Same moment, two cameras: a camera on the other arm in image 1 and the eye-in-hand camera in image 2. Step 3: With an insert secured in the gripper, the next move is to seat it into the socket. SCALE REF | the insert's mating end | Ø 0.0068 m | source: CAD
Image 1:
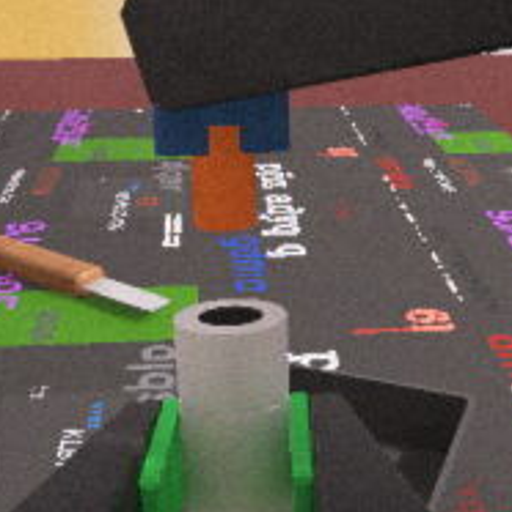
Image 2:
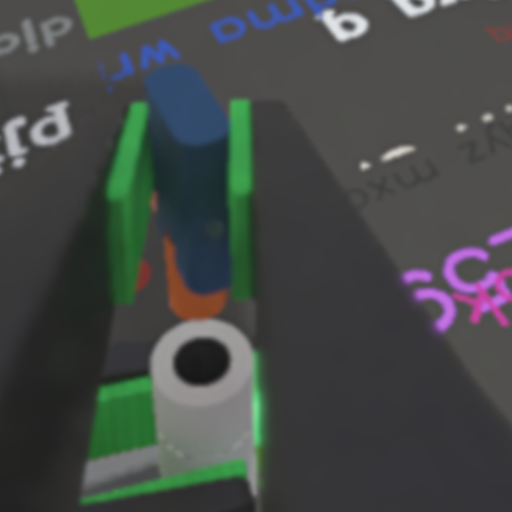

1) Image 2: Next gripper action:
It's lined up and straight, so guide it straight in.
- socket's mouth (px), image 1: [230, 315]
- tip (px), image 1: [225, 224]
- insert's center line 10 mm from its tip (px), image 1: [221, 133]
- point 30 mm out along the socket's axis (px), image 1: [218, 41]
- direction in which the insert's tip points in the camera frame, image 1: [0.02, 0.97, 0.24]
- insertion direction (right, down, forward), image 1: [0.03, 0.97, 0.24]
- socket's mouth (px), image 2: [201, 361]
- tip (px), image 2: [198, 299]
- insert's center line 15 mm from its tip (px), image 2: [192, 202]
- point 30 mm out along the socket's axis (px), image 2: [190, 170]
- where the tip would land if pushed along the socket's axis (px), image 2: [201, 360]
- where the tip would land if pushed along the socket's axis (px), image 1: [229, 315]
